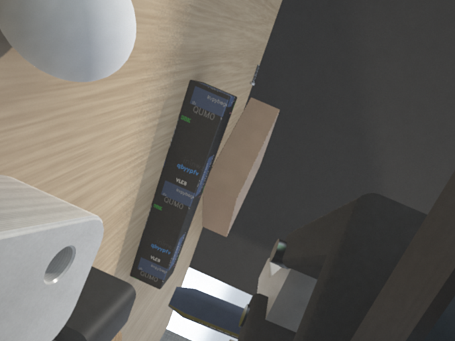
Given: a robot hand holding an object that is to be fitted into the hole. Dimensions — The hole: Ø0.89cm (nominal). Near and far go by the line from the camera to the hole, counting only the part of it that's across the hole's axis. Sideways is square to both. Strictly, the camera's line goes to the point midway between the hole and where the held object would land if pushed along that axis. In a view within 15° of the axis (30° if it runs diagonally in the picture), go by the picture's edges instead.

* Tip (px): (172, 296)
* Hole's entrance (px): (60, 264)
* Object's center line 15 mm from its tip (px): (225, 317)
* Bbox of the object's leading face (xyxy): [167, 286, 176, 305]
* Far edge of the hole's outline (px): (68, 267)
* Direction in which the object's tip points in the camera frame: [-0.91, -0.40, -0.09]
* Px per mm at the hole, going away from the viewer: 2.0
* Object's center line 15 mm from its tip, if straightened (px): (225, 320)
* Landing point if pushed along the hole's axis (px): (80, 254)
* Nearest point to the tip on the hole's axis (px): (161, 310)

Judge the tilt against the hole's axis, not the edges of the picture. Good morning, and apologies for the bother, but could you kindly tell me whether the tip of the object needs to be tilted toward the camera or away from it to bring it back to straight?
Away

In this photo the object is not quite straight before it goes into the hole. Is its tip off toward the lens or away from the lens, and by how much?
Toward the lens, 6°

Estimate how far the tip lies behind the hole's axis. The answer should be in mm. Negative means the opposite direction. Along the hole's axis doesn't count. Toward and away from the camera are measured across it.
+6.1
